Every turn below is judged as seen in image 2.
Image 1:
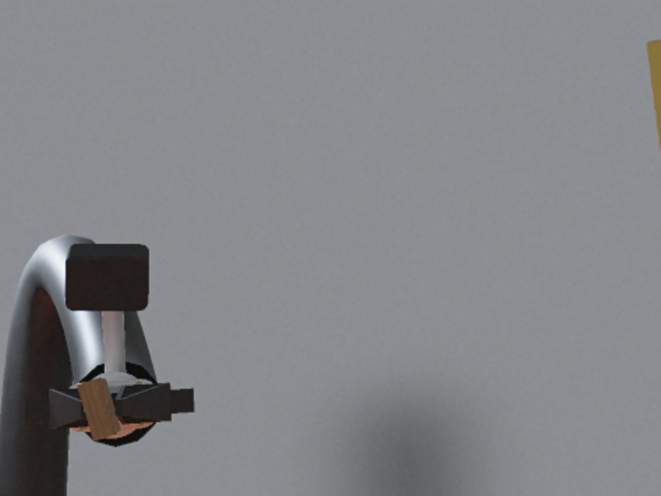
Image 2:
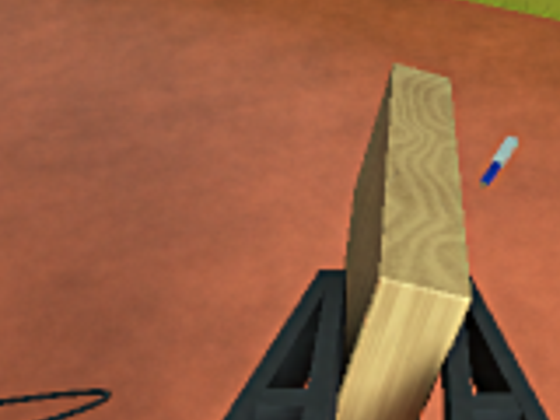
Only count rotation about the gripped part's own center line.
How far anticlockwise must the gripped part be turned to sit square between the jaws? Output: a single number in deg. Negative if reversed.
15
